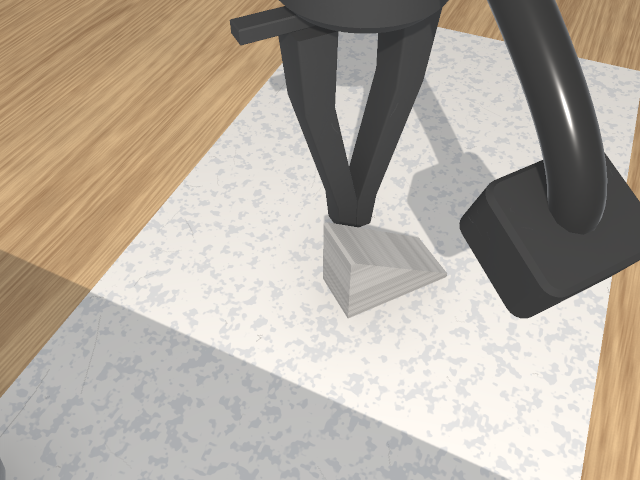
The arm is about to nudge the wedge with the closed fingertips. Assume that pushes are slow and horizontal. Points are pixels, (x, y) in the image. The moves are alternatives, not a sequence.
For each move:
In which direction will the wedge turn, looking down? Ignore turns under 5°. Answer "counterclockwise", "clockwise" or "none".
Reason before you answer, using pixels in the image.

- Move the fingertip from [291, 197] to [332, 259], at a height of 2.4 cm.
Center of mass: [372, 266]
Looking along the push, its line passes 1.9 cm right of the center of mass.
Pushing on the right turns it counterclockwise.
Answer: counterclockwise

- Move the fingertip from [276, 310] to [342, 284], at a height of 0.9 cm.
Center of mass: [372, 266]
The line of the push goes through the center of mass.
That leaves almost no lever to turn it.
Answer: none

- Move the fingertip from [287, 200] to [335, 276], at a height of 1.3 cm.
Center of mass: [372, 266]
Looking along the push, its line passes 1.8 cm right of the center of mass.
Pushing on the right turns it counterclockwise.
Answer: counterclockwise
